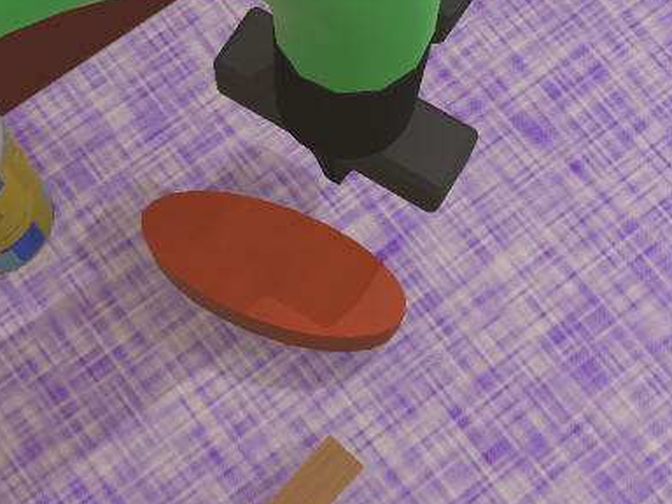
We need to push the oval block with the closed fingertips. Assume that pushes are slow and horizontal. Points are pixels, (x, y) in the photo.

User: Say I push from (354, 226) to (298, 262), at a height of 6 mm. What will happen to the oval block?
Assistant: It slides along with almost no turn.
